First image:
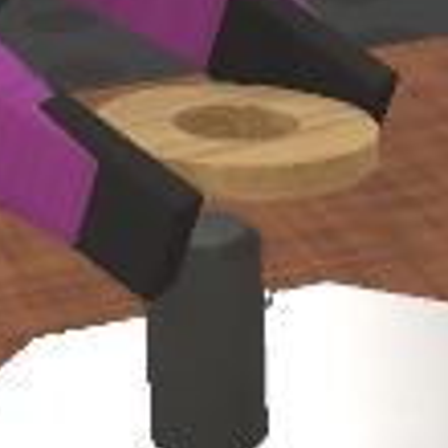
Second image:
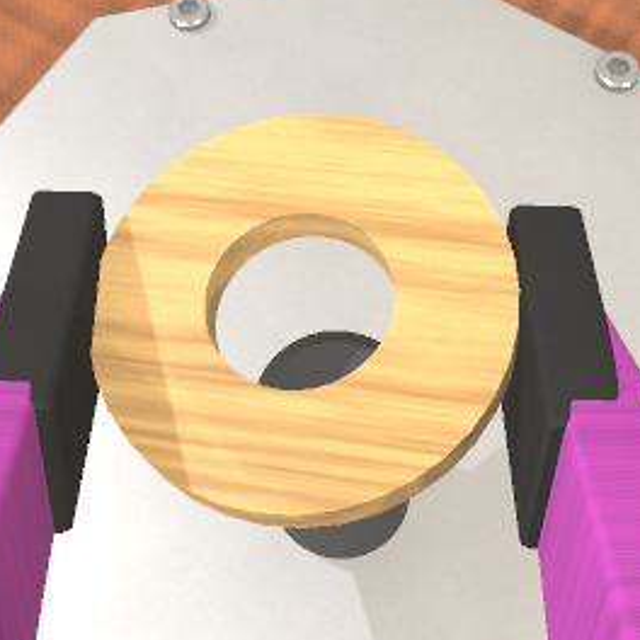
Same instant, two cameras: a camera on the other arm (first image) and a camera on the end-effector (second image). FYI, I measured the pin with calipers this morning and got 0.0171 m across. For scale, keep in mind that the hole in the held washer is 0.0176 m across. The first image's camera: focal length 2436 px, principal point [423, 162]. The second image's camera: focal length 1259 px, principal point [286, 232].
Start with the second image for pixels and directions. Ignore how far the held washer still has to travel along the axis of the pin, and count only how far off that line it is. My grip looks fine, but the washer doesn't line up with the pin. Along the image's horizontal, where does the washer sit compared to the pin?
To the left of it.

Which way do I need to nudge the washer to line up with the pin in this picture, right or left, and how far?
Right, 2.2 mm

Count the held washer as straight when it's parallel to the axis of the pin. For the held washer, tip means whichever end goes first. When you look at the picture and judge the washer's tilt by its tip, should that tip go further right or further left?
The tip should go further left.

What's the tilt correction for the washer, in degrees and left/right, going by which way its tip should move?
6° left

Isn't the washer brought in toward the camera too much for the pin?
No

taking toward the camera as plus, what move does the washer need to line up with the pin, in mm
+4.6 mm
